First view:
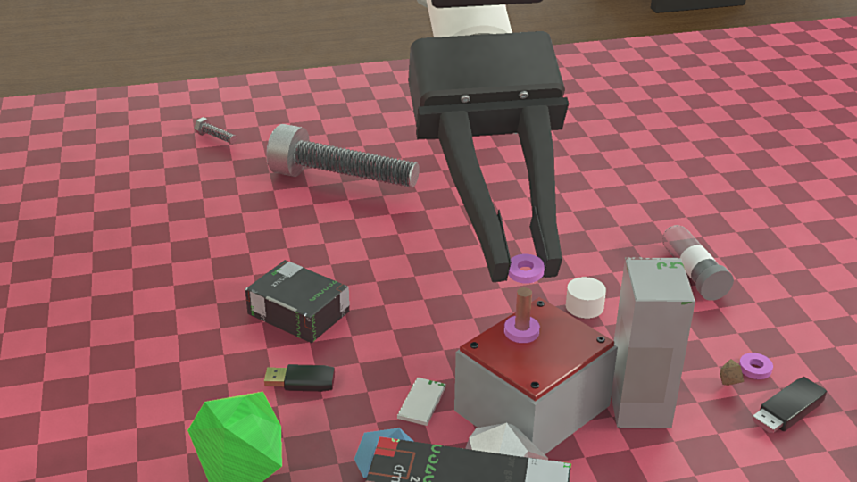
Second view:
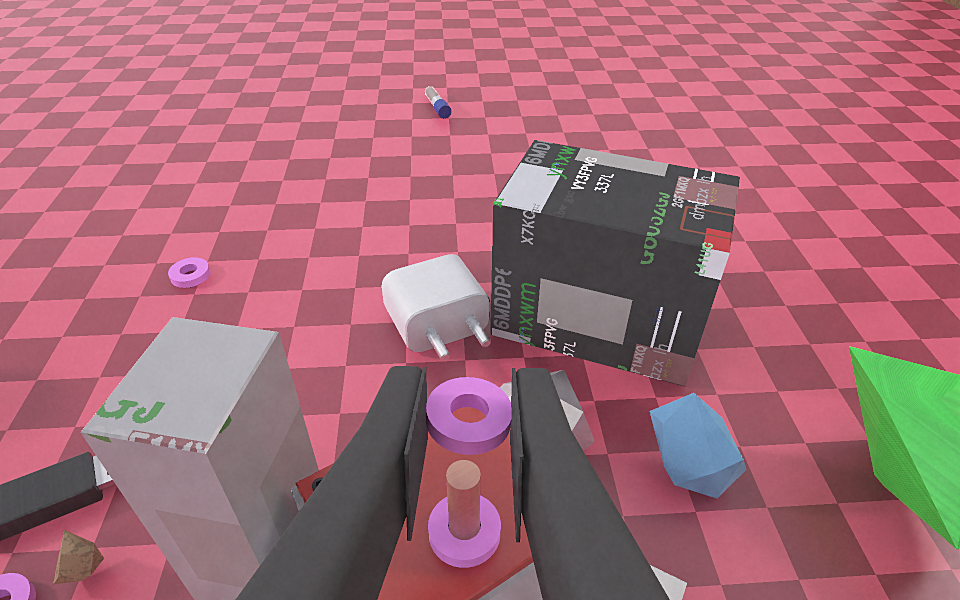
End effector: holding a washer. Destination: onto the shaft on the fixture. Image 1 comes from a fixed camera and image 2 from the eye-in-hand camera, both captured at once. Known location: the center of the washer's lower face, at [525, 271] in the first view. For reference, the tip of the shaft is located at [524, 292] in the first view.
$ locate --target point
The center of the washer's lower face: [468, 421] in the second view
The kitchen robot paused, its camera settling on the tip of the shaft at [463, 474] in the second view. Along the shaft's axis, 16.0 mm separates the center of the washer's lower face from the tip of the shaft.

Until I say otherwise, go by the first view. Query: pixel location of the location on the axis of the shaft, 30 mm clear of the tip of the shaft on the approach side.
[527, 246]

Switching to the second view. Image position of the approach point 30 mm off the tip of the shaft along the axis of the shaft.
[461, 393]

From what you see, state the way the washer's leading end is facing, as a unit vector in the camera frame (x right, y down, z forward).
[-0.07, 0.79, 0.61]

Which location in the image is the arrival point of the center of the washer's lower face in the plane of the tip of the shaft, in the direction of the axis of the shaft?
[468, 462]

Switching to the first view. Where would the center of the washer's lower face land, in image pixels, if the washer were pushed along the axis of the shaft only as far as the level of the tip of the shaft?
[523, 296]

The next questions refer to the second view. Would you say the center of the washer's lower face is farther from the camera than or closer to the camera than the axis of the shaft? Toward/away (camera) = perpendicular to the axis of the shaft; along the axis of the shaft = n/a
farther

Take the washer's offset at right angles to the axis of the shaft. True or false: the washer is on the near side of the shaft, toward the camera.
False

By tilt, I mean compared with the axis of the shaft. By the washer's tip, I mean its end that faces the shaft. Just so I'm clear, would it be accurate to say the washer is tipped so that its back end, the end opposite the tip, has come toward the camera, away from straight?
No

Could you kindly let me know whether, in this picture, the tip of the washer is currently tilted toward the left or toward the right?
The tip is tilted toward the left.

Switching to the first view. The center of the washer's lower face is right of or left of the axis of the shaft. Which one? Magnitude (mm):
0.2 mm left
